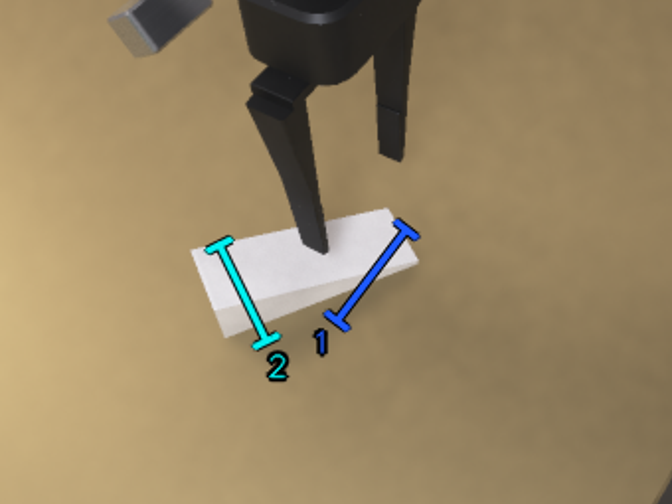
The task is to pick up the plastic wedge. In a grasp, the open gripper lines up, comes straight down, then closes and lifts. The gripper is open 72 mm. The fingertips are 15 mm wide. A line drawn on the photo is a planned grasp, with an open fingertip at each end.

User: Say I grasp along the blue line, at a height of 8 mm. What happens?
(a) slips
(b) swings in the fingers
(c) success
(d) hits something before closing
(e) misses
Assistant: a
